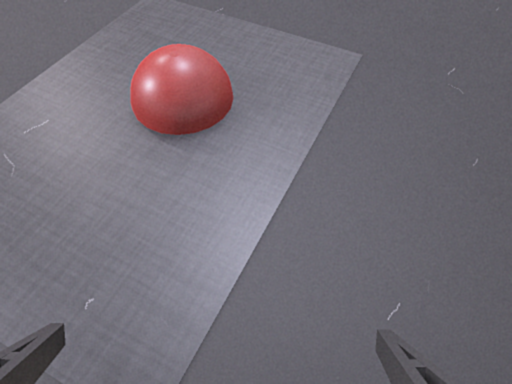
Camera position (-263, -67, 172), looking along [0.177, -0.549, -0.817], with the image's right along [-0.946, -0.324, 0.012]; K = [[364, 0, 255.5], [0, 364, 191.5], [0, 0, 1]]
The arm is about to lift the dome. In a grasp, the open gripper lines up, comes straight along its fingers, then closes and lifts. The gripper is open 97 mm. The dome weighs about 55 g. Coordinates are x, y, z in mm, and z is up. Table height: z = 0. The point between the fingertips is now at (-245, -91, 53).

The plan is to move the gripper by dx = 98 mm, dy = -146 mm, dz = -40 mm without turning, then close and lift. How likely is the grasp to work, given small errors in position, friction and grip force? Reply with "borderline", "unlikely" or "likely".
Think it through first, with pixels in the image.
Open fingertips: (98, 85) and (243, 88)
Their height above the table: 13 mm
Way in: clear.
The fingers overlap it by 24 mm from their tips.
Width at the pads: 65 mm
Once gripped, the pads press on it about 25° from head-on.
Weight: about 55 g
Center of mass: (180, 82)
The pads can hold that.
Answer: likely

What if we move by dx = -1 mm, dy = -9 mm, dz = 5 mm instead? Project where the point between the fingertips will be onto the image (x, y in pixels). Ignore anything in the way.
(234, 304)

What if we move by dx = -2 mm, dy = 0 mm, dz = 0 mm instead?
(226, 339)
